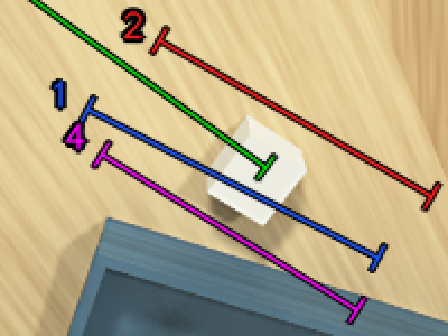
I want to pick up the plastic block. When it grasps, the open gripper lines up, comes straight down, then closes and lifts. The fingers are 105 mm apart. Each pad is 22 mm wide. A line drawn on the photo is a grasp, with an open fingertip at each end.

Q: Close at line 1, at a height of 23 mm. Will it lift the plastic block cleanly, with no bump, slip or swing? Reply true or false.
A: false
